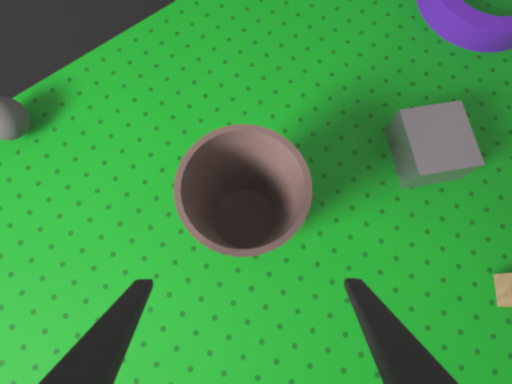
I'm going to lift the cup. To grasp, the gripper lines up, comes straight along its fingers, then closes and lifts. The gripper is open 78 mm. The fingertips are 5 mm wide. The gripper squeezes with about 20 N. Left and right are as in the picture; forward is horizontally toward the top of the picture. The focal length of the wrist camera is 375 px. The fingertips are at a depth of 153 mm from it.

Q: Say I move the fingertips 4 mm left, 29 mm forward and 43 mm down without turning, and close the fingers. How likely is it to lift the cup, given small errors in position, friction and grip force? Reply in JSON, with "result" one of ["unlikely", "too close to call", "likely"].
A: {"result": "too close to call"}
